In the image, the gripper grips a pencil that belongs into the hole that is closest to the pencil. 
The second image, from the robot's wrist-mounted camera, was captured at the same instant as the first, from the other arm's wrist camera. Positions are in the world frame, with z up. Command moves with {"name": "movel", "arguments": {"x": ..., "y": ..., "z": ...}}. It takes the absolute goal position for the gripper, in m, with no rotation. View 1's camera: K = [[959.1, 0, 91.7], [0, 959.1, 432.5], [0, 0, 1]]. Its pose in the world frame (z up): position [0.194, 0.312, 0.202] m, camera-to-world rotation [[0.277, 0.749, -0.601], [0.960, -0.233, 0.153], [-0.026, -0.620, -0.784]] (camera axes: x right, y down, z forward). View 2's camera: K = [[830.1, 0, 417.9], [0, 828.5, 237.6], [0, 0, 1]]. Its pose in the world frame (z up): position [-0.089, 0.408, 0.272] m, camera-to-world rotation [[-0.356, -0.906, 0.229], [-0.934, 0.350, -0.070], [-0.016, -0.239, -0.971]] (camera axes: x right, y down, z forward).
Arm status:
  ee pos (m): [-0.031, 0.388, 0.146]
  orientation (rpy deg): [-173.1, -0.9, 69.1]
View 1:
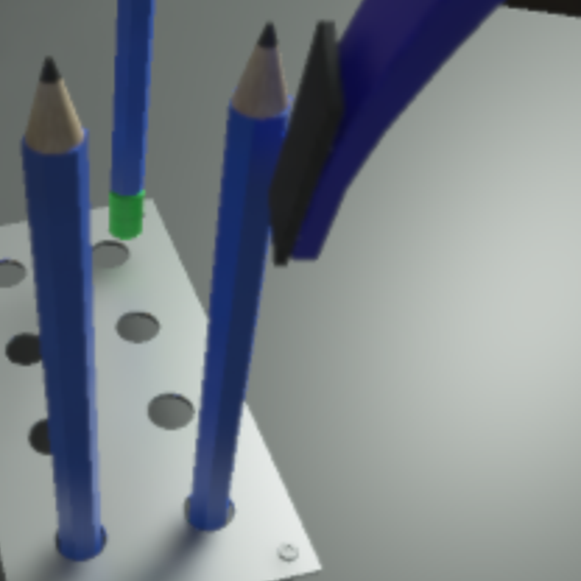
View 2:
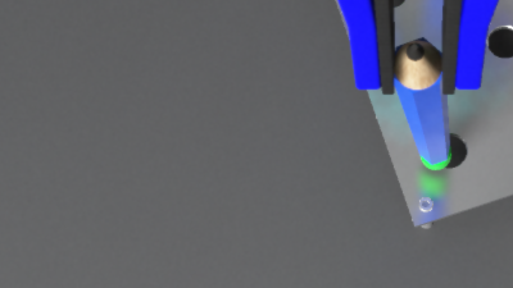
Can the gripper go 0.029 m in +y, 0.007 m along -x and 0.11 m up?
{"name": "movel", "arguments": {"x": -0.038, "y": 0.417, "z": 0.256}}
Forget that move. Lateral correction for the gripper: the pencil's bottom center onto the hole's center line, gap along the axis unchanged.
{"name": "movel", "arguments": {"x": -0.030, "y": 0.383, "z": 0.146}}
